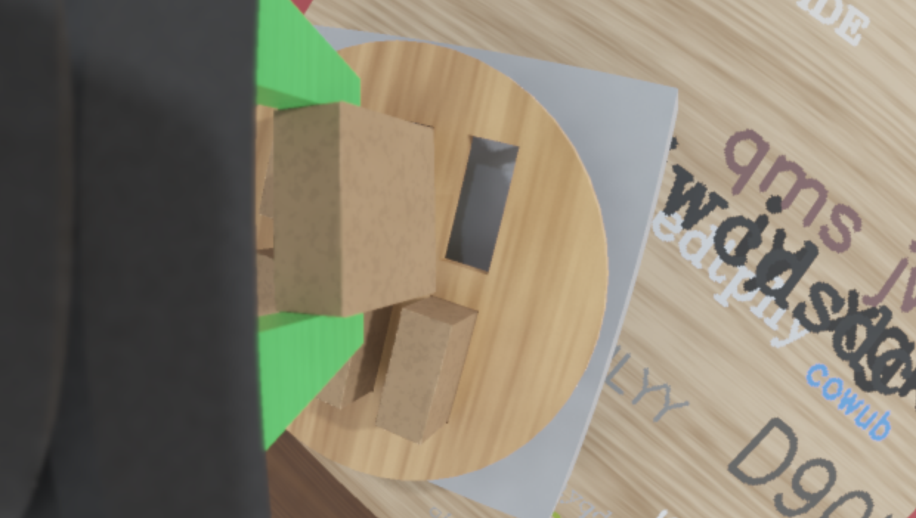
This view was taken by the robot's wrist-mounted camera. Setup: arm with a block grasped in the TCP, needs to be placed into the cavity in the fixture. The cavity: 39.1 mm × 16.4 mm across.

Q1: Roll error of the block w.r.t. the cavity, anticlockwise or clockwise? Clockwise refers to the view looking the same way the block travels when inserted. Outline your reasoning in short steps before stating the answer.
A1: Across its leading end, its midline runs from (404, 131) to (406, 290)
Matched to the cavity, that would run from (424, 133) to (387, 286)
So it's rolled about 16° anticlockwise
So: anticlockwise
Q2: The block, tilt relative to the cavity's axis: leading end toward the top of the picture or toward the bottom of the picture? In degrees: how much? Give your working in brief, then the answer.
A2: Leading end at (405, 211)
30 mm back along its center line: (337, 210)
If it were straight, that would be at (339, 215)
The difference has a component of 5.8 px toward the top of the picture
At about 5.11 px/mm, that's 5.8 / 5.11 = 1.1 mm
Its rear end leans asin(1.1 / 30) = 2° that way, so its leading end points toward the bottom of the picture
So: 2 degrees down
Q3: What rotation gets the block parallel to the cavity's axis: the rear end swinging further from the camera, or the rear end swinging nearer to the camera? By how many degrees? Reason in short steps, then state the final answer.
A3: If it were straight, the block would be seen about 26° from end-on
It's seen about 26° from end-on
Its rear end leans 26 - 26 = 0°
So: 0 degrees
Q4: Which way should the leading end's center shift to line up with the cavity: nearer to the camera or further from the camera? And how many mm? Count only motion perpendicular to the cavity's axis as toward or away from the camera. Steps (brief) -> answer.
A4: Leading end at (405, 211), cavity at (478, 204)
Gap along the axis ≈ 39.8 mm
Pushed straight in, it lands at (463, 207)
Its miss has a component of 15.1 px further from the camera
Scale that way ≈ 3.16 px/mm
Offset = 15.1 / 3.16 = 4.8 mm
So: 4.8 mm nearer
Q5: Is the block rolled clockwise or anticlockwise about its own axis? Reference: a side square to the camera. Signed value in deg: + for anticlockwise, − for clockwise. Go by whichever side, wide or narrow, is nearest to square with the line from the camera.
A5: 2
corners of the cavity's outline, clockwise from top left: (467, 134), (519, 146), (487, 275), (438, 259)
